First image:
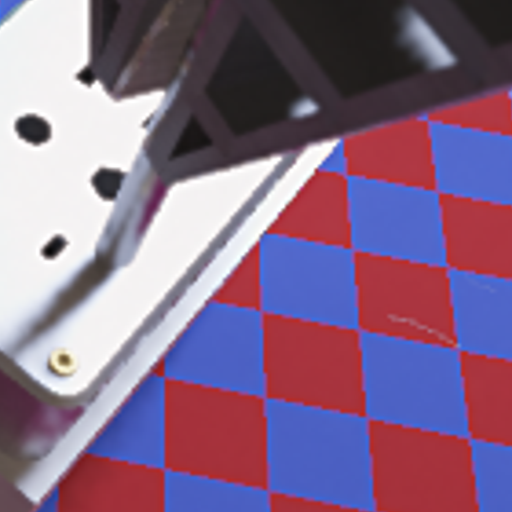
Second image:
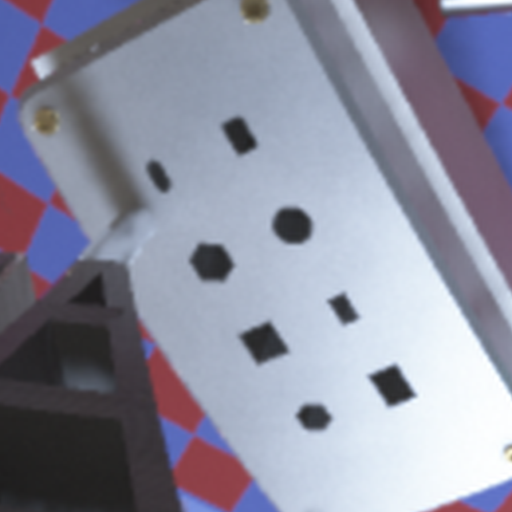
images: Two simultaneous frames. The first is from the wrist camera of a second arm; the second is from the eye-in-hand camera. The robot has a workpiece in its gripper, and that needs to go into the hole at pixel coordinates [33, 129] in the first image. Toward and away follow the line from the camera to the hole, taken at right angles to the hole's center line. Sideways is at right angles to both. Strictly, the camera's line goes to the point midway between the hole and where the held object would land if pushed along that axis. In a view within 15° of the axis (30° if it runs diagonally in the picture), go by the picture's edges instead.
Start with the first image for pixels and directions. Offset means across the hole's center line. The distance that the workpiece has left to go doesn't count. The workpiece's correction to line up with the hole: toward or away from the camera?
Away

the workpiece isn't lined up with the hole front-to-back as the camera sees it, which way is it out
forward, toward the camera

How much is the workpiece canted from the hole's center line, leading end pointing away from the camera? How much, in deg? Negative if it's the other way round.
3

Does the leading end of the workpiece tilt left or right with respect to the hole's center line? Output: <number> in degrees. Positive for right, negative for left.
4

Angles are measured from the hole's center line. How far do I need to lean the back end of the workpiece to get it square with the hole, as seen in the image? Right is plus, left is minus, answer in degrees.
4°
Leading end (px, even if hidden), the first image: (113, 254)
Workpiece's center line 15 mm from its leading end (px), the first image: (142, 194)
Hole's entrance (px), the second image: (292, 225)
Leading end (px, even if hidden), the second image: (138, 223)
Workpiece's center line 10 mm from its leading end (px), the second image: (117, 246)
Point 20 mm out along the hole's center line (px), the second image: (265, 290)
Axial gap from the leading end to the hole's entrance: 0.3 mm
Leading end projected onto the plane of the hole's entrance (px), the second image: (139, 222)
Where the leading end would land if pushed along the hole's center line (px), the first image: (112, 255)
